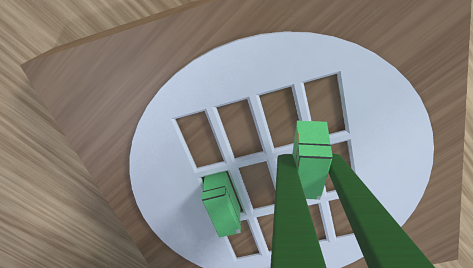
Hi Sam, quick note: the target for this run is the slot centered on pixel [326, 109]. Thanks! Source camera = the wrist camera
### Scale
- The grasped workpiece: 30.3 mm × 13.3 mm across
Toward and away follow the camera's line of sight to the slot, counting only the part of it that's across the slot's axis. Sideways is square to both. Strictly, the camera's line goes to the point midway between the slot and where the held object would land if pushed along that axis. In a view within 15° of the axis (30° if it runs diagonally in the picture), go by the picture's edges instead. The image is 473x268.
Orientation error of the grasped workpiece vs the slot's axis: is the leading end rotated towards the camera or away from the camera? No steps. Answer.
towards
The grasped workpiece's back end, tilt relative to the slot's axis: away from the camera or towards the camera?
away
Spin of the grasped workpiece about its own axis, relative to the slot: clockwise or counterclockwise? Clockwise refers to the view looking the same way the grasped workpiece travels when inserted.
clockwise
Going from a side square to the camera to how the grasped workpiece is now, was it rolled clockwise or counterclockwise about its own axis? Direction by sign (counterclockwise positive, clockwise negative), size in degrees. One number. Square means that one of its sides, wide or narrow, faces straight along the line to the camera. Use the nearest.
-11
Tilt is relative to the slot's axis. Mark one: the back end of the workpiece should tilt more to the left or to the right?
right
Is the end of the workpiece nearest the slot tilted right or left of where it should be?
right
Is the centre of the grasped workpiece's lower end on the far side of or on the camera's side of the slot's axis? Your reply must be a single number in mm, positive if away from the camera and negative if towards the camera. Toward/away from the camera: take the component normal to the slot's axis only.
+2.5
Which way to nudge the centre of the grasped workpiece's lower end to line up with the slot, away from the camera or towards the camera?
towards
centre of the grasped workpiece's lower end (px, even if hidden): [307, 143]
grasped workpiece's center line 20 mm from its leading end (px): [310, 176]
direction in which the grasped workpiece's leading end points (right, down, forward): [0.09, -0.71, 0.70]
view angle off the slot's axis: 29°
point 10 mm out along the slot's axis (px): [331, 117]
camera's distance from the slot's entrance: 17.5 cm
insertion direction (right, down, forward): [-0.01, -0.49, 0.87]
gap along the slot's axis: 18.6 mm
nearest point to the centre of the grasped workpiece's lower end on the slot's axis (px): [336, 125]
